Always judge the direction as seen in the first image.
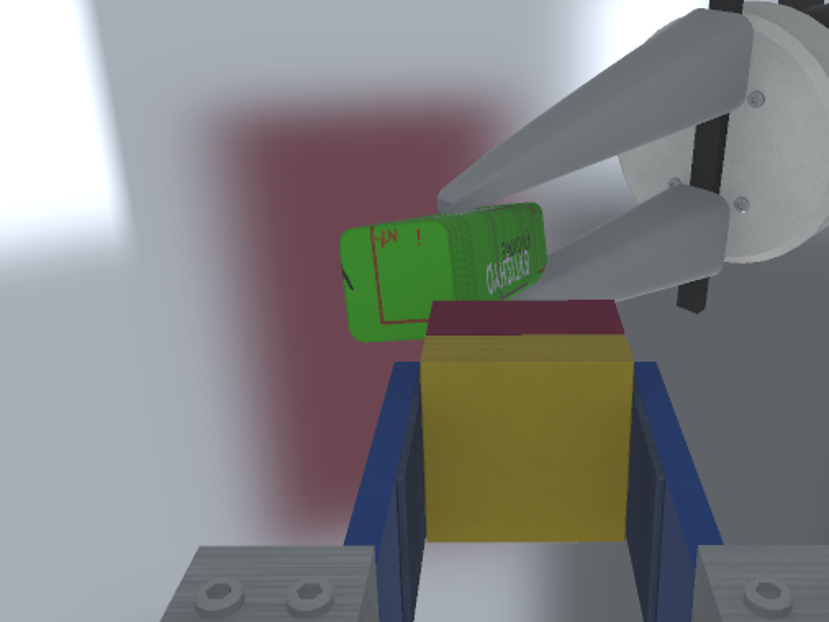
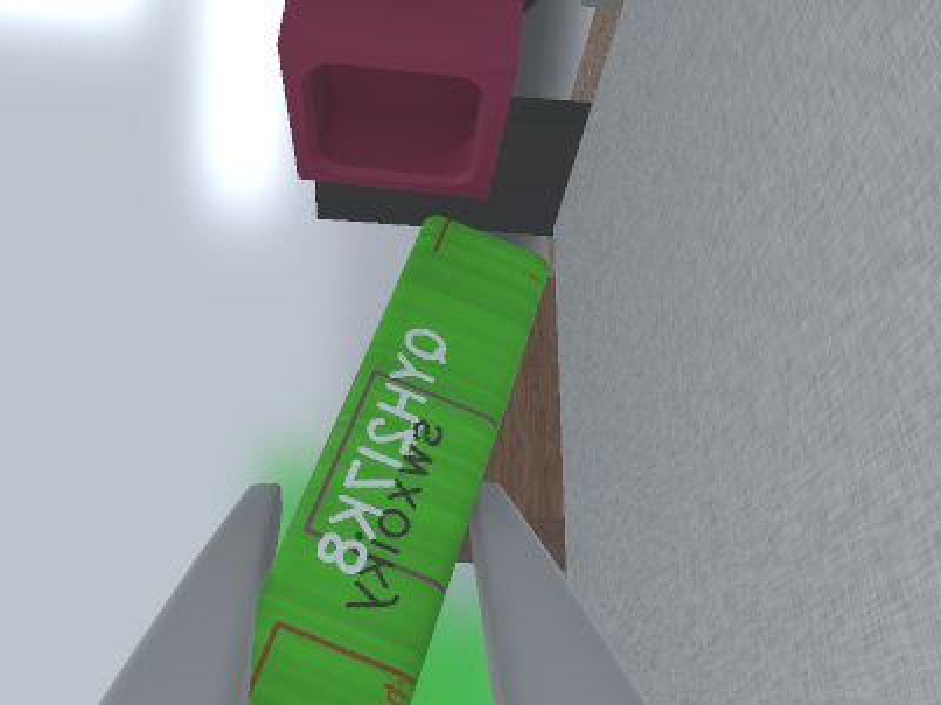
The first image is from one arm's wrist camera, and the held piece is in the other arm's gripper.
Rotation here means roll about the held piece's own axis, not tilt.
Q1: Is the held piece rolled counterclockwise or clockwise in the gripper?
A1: Counterclockwise
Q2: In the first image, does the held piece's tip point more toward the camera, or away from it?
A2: Toward
